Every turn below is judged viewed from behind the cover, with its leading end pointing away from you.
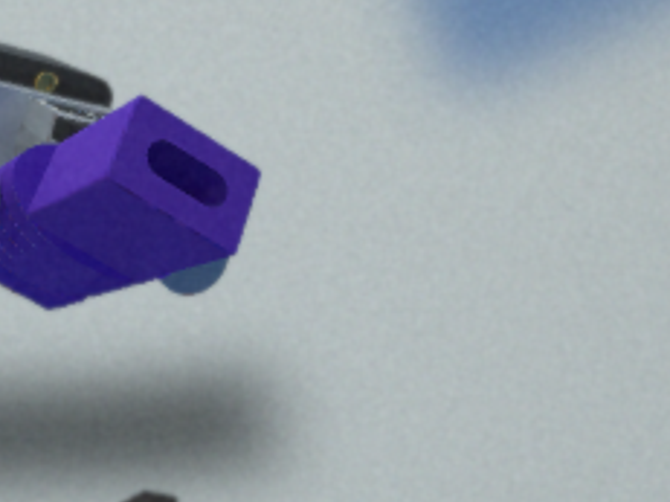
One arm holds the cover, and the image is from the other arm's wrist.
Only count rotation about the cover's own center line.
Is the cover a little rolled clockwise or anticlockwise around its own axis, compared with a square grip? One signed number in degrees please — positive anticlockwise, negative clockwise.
19
